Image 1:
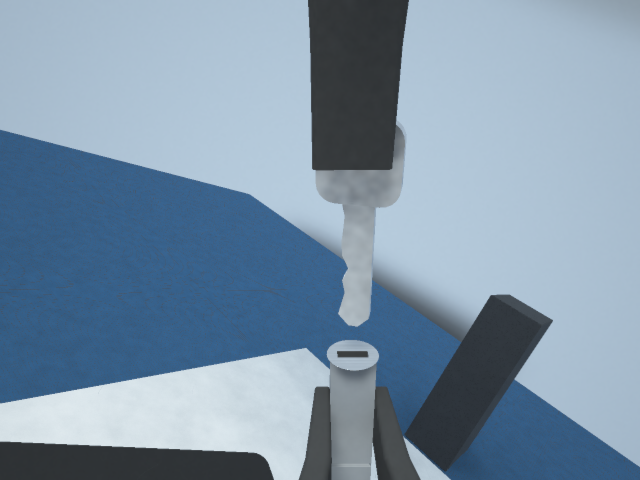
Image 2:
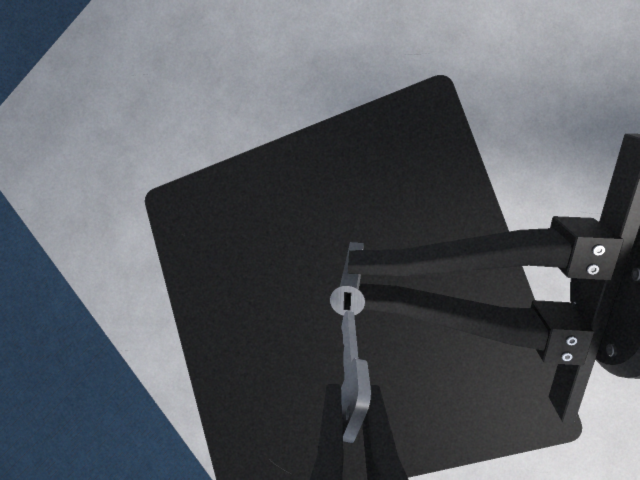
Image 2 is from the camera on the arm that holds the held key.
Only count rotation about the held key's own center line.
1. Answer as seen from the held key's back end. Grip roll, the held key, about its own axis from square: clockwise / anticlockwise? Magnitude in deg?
15° clockwise
